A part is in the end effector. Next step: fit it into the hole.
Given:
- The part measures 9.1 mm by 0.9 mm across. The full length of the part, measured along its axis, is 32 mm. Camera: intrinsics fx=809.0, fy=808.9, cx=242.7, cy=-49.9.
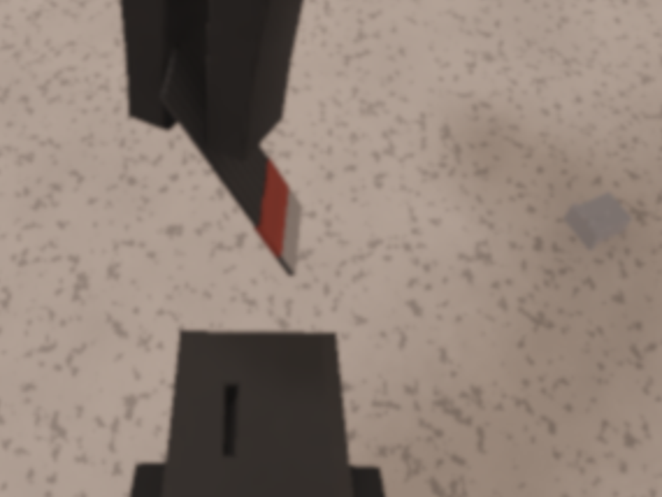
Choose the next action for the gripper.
Tilt the part's tail end 24° to the right and 12° away from the viewer, pivoting on its leading end. Roll it 10° anticlockwise, as seen from its tail end. Move the part 0.0078 m to the left and 0.0046 m toward the viewer. Then guide it straight in.
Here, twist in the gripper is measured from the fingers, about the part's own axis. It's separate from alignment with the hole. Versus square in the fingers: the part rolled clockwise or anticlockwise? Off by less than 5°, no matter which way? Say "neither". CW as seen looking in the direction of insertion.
Anticlockwise
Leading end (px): (295, 239)
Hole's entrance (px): (230, 417)
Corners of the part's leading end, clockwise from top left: (294, 206), (302, 205), (295, 275), (288, 276)
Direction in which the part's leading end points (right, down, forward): [0.41, 0.74, 0.54]
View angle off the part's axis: 39°
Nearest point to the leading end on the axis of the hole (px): (227, 268)
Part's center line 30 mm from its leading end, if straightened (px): (301, 17)
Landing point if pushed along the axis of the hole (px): (291, 385)
